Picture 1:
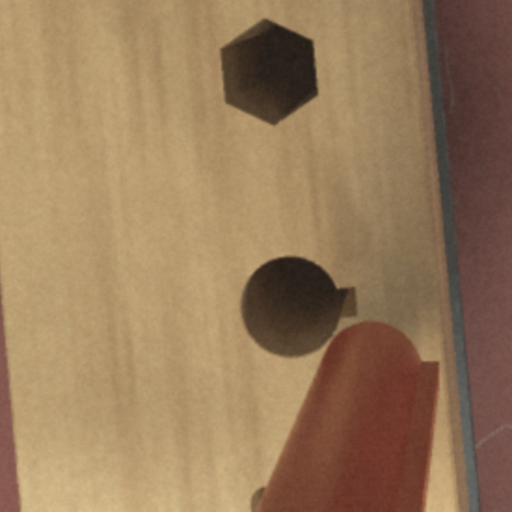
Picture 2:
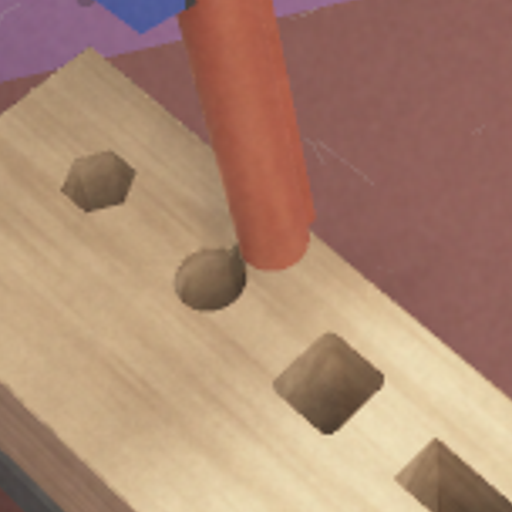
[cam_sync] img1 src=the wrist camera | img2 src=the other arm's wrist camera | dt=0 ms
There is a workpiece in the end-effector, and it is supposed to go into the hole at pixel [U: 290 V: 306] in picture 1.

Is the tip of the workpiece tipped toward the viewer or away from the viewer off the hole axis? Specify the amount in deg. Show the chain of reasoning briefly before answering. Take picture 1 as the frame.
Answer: If it were straight, the workpiece would be seen about 16° from end-on
It's seen about 16° from end-on
Its rear end leans 16 - 16 = 0°
Answer: 0 degrees

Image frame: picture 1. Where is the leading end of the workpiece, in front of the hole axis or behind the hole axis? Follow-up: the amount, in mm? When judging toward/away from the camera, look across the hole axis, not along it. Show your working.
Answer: Picture 1: tip at [371, 372], hole at [290, 306]
Picture 2: tip at [274, 240], hole at [210, 278]
Let g be the gap along the axis, d the offset away from picture 1's camera, and s the offset to the right in picture 1
s ≈ 10.8 mm
In picture 1 it looks 2.4 mm out along the axis: 0.26 g + 0.96 d - 0.12 s = 2.4
In picture 2 it looks 3.2 mm out along the axis: 0.49 g - 0.87 d + 0.11 s = 3.2
Solving: g = 7.4 mm, d = 1.8 mm
Answer: Behind, 1.8 mm

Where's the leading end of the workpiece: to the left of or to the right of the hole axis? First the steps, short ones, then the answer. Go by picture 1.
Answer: Tip at [371, 372], hole at [290, 306]
Gap along the axis ≈ 7.5 mm
Pushed straight in, it lands at [375, 353]
Its miss has a component of 95.2 px to the right
Scale that way ≈ 8.85 px/mm
Offset = 95.2 / 8.85 = 10.8 mm
Answer: Right

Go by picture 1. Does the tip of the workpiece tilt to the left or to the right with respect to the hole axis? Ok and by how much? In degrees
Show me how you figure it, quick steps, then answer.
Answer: Tip at [371, 372]
30 mm back along its center line: [344, 465]
If it were straight, that would be at [352, 471]
The difference has a component of 9.2 px to the left
At about 11.58 px/mm, that's 9.2 / 11.58 = 0.8 mm
Its rear end leans asin(0.8 / 30) = 2° that way, so its tip points to the right
Answer: Right, 2 degrees

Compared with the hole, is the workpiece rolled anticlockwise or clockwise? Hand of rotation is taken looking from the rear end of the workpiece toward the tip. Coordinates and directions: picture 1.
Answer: Clockwise
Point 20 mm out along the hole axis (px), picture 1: [267, 354]
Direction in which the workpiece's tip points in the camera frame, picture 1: [0.10, 0.02, 0.99]
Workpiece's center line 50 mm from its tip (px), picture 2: [230, 60]
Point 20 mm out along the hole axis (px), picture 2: [194, 215]
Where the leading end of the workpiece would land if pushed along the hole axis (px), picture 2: [278, 263]
